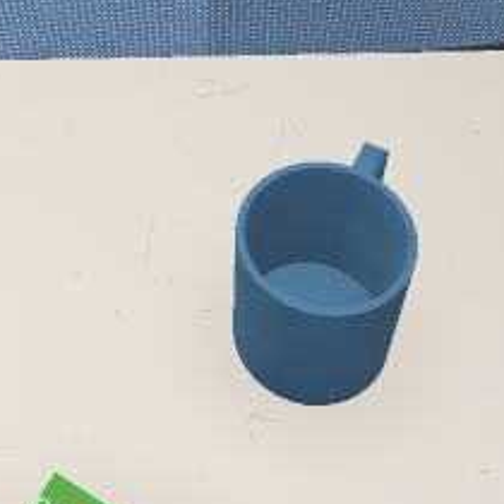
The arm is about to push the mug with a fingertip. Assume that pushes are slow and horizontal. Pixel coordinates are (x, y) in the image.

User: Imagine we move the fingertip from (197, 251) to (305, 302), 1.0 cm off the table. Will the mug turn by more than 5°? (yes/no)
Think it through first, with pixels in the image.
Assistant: In the image, it goes mostly right.
The center of mass is at (321, 280). Projected to the push's height, it's at (317, 308).
The push's line passes through the center of mass.
Pushing right, through the center of mass, slides it with almost no turn.
Answer: no
